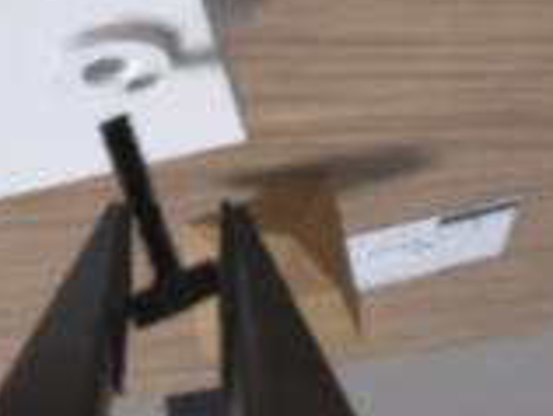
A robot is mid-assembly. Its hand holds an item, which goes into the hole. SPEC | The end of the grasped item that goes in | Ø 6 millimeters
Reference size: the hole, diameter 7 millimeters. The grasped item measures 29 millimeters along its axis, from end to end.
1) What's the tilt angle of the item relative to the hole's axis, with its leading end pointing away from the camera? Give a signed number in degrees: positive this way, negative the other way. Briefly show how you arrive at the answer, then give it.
If it were straight, the item would be seen about 66° from end-on
It's seen about 82° from end-on
Its back end leans 82 - 66 = 16° further from the camera, so its leading end points nearer to the camera
Answer: -16
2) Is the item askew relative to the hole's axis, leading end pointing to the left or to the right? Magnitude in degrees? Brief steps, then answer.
Leading end at [113, 119]
20 mm back along its center line: [157, 245]
If it were straight, that would be at [126, 249]
The difference has a component of 32.2 px to the right
At about 6.81 px/mm, that's 32.2 / 6.81 = 4.7 mm
Its back end leans asin(4.7 / 20) = 14° that way, so its leading end points to the left
Answer: 14° left
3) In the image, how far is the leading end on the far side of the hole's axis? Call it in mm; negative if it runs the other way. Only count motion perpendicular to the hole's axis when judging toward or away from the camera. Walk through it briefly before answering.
Leading end at [113, 119], hole at [110, 71]
Gap along the axis ≈ 4.9 mm
Pushed straight in, it lands at [110, 91]
Its miss has a component of 19.5 px further from the camera
Scale that way ≈ 2.81 px/mm
Offset = 19.5 / 2.81 = 6.9 mm
Answer: 6.9
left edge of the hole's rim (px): [88, 74]
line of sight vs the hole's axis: 63°
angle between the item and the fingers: 48°
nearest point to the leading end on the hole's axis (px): [114, 100]
